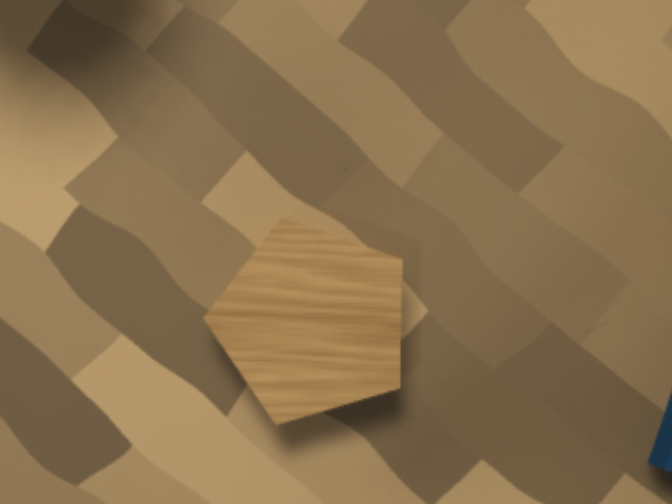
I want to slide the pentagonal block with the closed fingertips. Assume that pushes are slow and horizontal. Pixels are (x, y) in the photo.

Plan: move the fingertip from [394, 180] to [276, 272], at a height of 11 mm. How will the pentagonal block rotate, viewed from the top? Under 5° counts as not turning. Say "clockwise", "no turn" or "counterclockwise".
counterclockwise

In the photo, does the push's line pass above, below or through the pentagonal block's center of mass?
Above it

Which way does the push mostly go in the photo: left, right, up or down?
left
